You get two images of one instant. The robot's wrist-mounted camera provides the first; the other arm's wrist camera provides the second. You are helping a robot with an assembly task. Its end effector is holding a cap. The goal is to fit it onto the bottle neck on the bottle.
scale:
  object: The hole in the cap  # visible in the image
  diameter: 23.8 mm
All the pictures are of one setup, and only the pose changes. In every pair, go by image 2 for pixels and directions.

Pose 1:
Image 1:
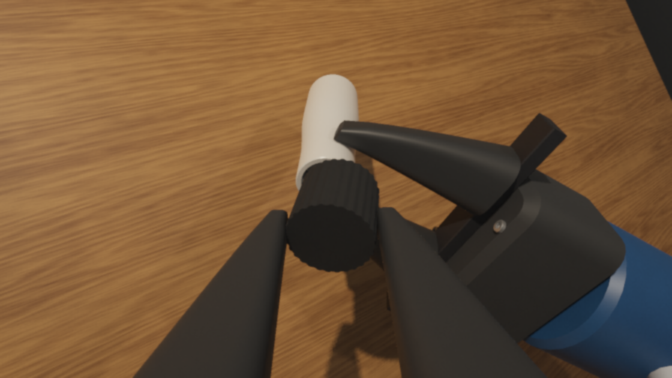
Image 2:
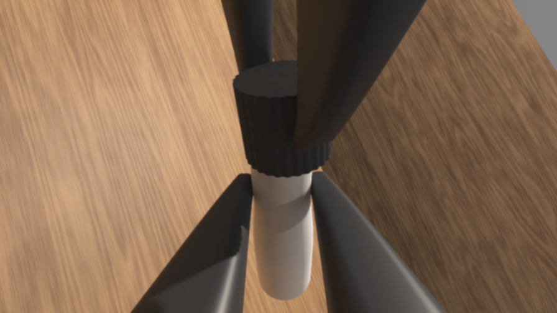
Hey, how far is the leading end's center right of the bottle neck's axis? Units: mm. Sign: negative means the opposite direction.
2.4

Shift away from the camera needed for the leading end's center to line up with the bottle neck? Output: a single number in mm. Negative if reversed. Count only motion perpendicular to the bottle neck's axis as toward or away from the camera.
4.9
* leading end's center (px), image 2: (288, 150)
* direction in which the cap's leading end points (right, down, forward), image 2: [0.08, 0.82, 0.56]
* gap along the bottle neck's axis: 5.1 mm

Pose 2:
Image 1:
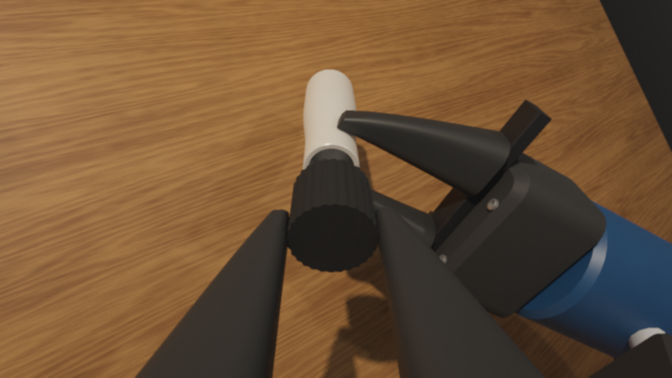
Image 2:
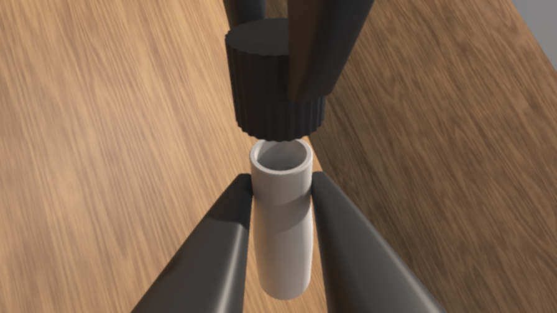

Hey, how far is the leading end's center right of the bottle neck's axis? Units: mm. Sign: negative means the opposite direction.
0.0

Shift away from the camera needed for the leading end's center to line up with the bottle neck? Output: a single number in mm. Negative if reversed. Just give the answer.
0.0
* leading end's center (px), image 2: (279, 114)
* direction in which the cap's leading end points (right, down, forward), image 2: [0.02, 0.76, 0.65]
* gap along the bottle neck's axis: 15.6 mm

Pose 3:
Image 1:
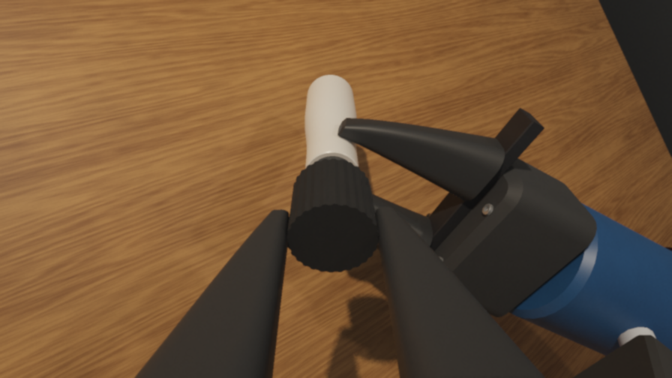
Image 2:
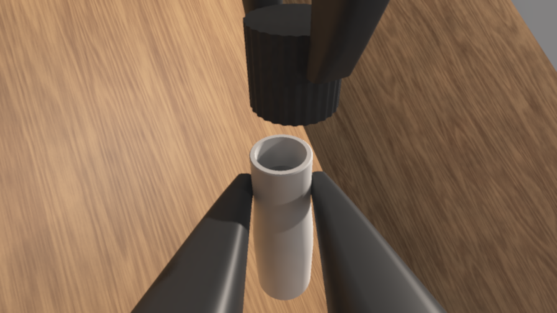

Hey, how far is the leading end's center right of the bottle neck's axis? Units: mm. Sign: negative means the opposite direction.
4.4

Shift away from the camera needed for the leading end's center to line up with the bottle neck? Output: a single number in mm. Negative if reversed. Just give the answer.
-2.8
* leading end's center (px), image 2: (293, 101)
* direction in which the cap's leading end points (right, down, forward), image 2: [0.01, 0.77, 0.64]
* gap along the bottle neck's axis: 18.7 mm

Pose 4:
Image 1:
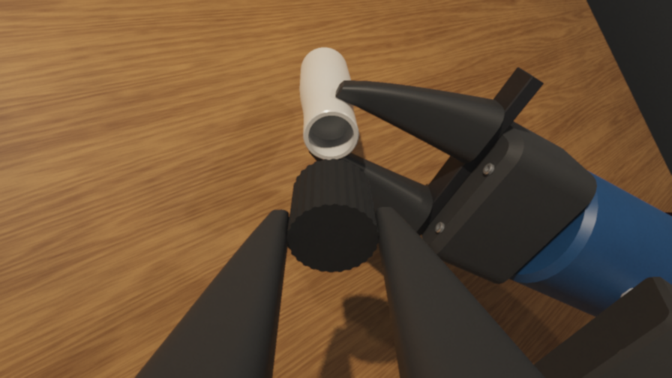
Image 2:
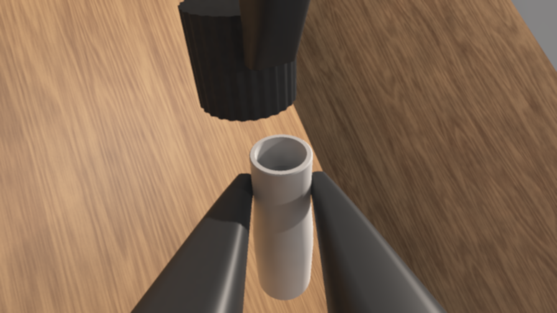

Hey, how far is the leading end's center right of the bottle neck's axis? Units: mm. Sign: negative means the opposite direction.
-9.0

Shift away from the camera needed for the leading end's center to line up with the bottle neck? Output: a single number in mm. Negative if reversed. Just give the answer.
2.8
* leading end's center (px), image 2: (248, 95)
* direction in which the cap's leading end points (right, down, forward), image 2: [0.04, 0.79, 0.62]
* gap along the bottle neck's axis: 24.6 mm

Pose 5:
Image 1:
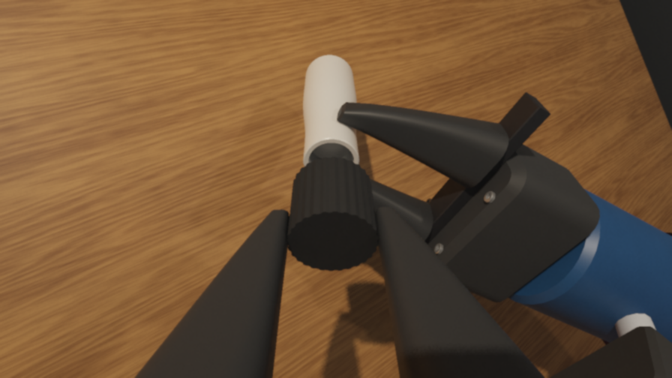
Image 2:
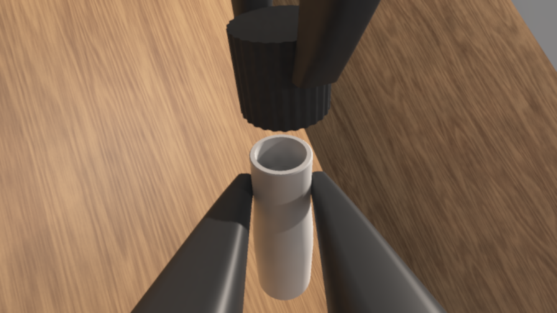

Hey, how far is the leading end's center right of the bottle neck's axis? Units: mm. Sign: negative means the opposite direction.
1.7

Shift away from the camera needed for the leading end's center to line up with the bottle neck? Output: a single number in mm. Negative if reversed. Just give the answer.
-0.9
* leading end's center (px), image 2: (285, 104)
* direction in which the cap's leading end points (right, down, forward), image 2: [0.07, 0.75, 0.66]
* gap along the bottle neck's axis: 18.6 mm
